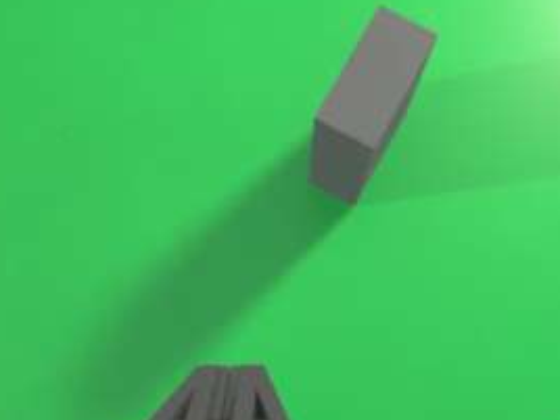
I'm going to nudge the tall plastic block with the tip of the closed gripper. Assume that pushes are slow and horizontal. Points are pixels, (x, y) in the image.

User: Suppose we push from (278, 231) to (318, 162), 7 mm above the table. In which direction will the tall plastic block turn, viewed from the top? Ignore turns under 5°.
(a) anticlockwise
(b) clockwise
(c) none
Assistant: b
